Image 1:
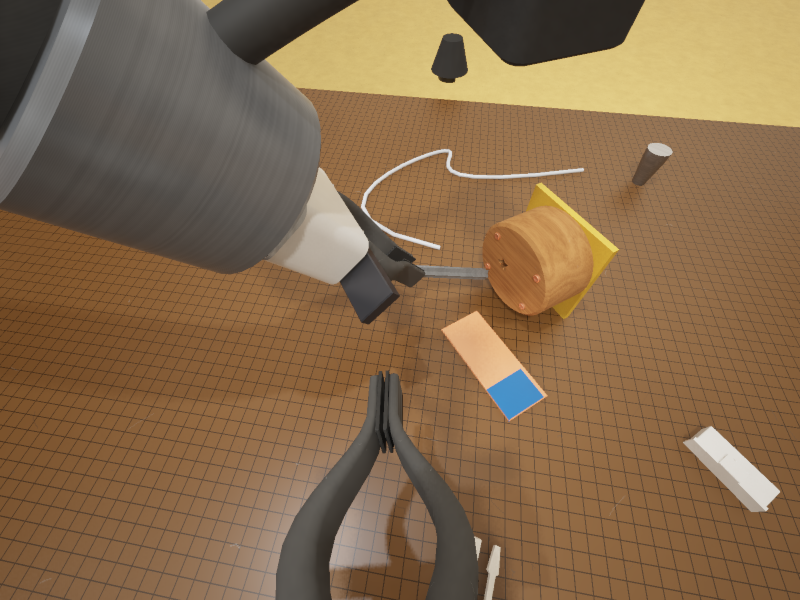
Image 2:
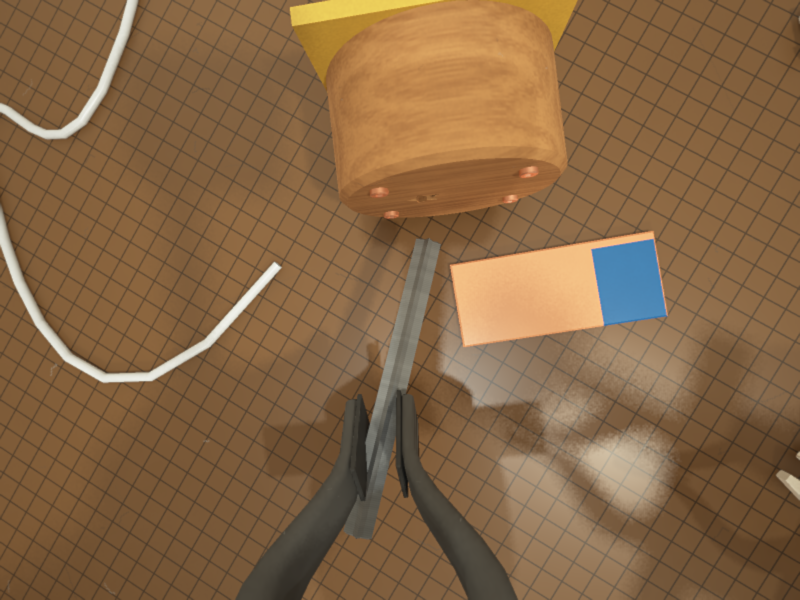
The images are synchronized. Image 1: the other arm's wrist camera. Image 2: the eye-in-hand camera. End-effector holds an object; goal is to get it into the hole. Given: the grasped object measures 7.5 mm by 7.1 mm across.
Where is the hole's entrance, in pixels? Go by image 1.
(502,264)

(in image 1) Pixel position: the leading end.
(486,274)

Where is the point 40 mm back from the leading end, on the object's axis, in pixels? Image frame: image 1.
(429,271)

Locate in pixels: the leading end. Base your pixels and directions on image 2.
(428,241)

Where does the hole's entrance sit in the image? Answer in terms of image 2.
(424,198)

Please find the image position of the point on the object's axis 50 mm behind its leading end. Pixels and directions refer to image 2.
(388,408)

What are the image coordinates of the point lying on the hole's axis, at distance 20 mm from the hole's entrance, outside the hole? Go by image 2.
(431,266)

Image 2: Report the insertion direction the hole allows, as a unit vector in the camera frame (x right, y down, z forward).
[-0.11, -0.99, 0.02]

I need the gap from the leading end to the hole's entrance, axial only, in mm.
12 mm

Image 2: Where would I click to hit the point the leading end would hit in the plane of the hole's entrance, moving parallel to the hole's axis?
(424,201)

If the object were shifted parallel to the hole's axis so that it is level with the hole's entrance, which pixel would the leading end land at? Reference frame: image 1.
(501,267)

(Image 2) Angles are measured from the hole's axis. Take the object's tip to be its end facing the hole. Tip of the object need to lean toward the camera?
Yes

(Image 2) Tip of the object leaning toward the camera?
No

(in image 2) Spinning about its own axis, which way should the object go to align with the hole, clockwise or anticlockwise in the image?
It should go anticlockwise.

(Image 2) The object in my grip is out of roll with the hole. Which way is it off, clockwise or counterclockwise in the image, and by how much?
Clockwise, by 21°.

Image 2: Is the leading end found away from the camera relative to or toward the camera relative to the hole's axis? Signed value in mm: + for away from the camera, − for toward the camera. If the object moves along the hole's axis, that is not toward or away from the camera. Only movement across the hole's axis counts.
3

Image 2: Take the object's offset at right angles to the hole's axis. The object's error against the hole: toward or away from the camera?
Away

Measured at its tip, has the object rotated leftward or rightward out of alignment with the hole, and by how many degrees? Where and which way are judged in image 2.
Rightward, 19°

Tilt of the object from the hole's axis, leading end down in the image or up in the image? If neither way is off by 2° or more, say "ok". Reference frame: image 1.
down

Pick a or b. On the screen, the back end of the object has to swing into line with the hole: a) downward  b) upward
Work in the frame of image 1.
a
